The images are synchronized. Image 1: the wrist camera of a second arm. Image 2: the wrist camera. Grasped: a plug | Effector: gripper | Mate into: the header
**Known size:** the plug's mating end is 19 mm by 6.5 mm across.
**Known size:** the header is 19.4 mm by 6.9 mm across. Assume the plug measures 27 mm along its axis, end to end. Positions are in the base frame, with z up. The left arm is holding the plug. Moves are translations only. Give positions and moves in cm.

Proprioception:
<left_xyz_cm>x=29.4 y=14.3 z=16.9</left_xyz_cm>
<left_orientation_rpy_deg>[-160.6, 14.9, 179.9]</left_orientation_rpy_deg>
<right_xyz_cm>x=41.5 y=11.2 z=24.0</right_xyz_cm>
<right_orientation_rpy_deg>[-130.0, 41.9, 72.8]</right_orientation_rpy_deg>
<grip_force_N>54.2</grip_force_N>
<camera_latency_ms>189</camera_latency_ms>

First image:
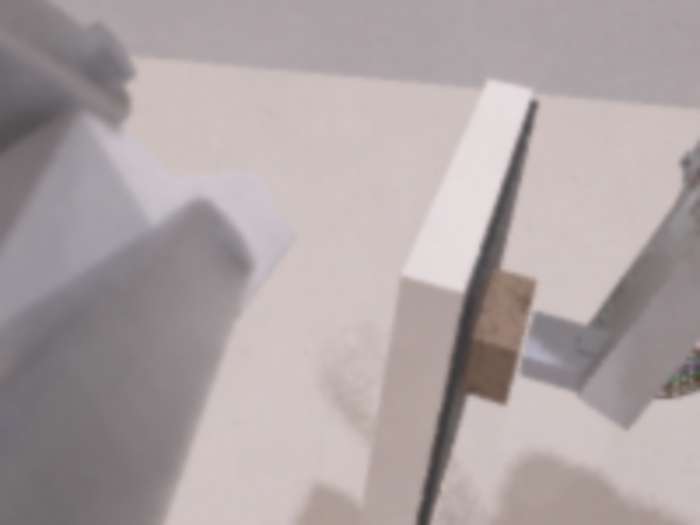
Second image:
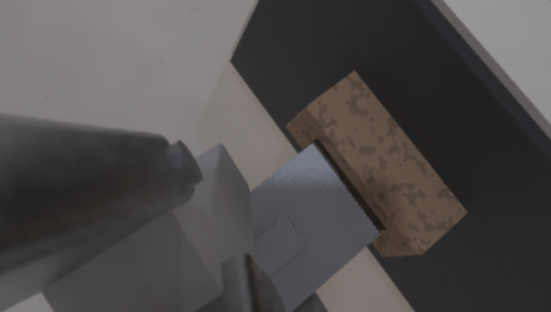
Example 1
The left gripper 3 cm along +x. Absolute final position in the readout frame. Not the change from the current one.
x=32.4 y=14.3 z=16.9
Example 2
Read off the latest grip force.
54.2 N
